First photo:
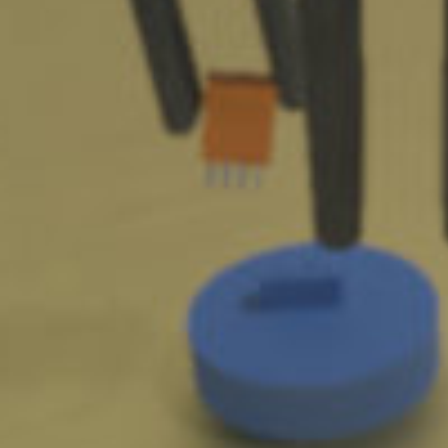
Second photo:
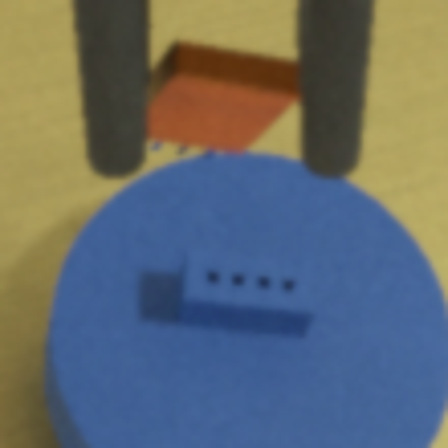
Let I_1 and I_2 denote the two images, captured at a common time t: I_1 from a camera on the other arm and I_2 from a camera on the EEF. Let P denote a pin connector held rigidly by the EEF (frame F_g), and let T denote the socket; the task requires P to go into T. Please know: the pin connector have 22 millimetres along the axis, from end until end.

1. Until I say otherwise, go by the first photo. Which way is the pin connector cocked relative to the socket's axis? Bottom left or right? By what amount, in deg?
9° left
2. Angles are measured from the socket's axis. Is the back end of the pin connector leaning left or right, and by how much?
Right, 9°
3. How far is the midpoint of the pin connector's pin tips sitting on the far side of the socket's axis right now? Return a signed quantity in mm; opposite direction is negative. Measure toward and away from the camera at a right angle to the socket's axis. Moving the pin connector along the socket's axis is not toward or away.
8.2
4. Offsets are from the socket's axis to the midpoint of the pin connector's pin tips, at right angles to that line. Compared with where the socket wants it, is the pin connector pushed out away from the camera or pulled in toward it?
Pushed out
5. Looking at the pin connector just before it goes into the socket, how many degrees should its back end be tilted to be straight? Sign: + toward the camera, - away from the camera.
-10°
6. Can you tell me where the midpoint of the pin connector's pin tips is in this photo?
(233, 188)
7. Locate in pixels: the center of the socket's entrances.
(300, 268)
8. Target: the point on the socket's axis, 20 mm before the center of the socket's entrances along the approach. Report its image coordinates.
(291, 161)
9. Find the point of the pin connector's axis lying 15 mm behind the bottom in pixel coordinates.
(239, 114)
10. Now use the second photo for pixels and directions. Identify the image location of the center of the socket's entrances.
(251, 280)
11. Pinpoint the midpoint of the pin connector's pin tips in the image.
(166, 148)
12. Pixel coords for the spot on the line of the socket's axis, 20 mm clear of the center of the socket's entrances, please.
(287, 187)
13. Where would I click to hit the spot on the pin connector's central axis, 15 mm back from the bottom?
(213, 96)
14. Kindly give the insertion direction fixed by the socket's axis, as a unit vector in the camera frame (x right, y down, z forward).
[-0.15, 0.53, 0.84]
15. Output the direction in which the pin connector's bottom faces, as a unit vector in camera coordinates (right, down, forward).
[-0.30, 0.36, 0.88]
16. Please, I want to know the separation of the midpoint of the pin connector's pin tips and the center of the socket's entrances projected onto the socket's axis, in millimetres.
11.8
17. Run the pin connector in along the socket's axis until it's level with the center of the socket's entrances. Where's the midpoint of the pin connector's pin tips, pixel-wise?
(152, 204)
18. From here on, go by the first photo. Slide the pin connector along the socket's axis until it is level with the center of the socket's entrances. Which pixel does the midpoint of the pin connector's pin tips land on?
(240, 249)
